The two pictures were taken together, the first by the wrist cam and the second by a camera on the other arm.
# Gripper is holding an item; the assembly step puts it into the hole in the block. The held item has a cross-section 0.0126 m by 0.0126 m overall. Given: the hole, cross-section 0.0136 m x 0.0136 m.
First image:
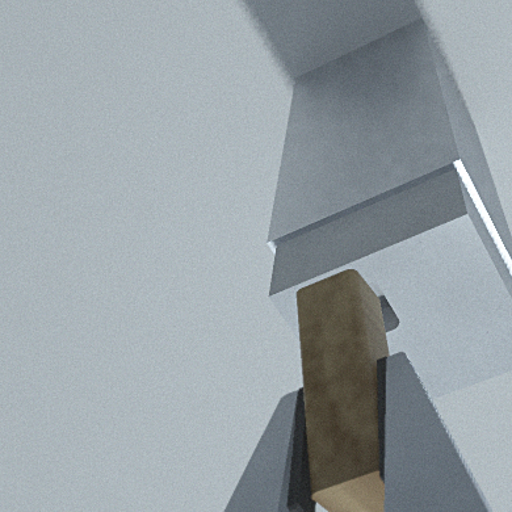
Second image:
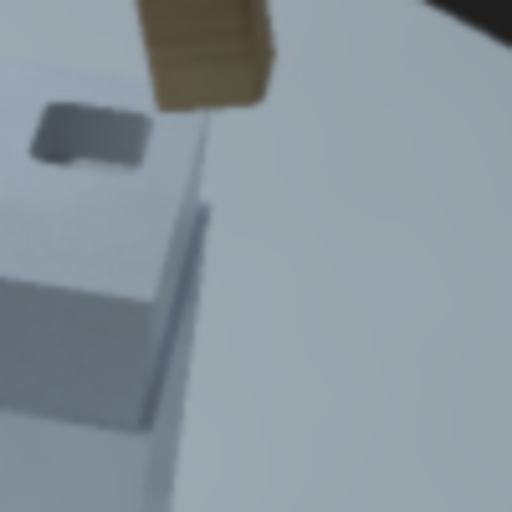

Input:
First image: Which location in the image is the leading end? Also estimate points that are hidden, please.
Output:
(338, 297)
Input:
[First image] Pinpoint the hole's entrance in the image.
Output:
(359, 314)
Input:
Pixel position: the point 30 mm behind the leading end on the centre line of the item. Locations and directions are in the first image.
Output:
(358, 451)
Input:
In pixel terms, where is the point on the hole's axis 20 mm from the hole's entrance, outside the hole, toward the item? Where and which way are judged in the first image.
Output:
(360, 385)
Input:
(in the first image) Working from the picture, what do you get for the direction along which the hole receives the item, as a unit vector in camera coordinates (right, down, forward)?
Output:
[0.01, -0.43, 0.90]
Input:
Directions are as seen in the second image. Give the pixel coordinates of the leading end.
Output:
(216, 80)
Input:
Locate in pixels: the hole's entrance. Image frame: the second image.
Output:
(91, 137)
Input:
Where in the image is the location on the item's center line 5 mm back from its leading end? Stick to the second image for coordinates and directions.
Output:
(209, 42)
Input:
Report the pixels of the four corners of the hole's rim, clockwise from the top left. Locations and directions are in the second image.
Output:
(48, 99), (156, 115), (137, 177), (25, 159)
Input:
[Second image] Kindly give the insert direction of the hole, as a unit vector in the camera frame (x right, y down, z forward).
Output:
[-0.01, 0.71, 0.71]
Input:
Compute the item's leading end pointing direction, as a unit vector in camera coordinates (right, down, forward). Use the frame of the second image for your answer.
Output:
[0.24, 0.73, 0.64]
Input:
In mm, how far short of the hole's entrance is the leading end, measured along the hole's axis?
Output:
12 mm
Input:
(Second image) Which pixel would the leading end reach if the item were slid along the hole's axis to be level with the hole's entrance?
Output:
(205, 167)
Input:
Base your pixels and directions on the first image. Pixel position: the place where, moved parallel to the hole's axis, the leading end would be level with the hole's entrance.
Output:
(339, 259)
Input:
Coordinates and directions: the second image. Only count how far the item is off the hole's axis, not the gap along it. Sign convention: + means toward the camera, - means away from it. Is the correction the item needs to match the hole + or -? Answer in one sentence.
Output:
The correction is -.
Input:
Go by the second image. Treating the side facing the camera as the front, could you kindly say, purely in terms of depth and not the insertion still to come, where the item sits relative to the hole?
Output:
In front of it
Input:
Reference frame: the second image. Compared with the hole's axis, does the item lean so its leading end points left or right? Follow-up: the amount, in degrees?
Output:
right, 15°
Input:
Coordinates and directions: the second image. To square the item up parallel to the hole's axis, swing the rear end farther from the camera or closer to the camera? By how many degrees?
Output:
closer, 2°
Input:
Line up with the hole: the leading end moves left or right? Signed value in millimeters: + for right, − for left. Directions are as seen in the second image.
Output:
-14
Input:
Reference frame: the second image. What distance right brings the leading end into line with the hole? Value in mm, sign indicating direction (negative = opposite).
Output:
-14
